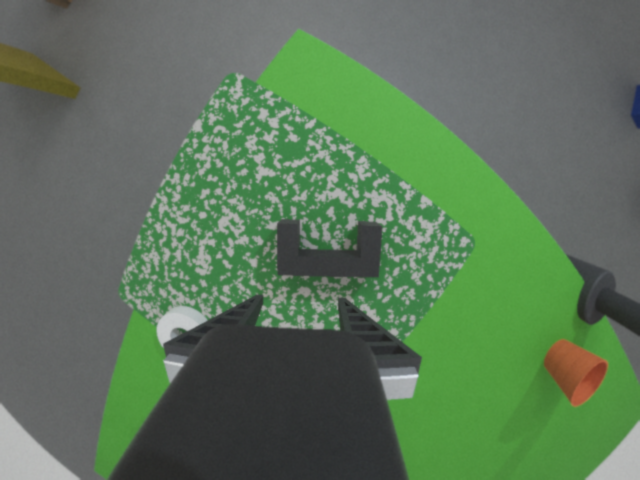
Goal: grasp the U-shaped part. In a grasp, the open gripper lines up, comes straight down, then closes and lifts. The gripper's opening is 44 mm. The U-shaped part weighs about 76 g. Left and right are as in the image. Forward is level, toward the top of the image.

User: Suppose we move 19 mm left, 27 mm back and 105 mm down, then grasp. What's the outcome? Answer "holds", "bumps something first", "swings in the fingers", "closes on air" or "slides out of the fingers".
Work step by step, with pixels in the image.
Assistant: Open fingertips: (266, 281) and (311, 283)
Their height above the table: 18 mm
Way in: clear.
Between the pads: nothing. They close 9 mm to the side of it.
Answer: closes on air
